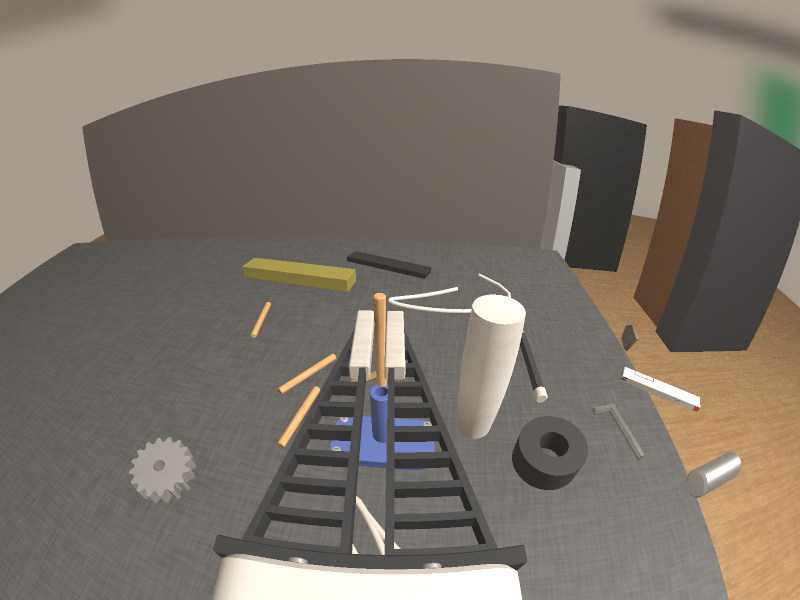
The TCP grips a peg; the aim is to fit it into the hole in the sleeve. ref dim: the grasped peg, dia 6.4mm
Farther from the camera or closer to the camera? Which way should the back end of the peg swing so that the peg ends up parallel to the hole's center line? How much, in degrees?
0°

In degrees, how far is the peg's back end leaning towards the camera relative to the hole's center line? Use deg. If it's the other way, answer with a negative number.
0

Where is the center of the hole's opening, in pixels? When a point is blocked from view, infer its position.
x=381, y=391

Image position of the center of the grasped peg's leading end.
x=381, y=384

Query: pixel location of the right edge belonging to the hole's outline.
x=388, y=391

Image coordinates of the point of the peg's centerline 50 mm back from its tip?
x=380, y=316

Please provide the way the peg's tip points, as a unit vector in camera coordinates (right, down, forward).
[0.00, 0.86, 0.51]

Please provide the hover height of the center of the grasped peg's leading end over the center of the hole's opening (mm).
5.8 mm

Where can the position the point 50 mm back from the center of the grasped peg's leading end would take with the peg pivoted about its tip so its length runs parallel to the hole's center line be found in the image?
x=380, y=316

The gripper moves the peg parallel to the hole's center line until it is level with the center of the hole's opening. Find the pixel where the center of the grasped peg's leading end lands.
x=382, y=390

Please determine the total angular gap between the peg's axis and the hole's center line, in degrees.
0°
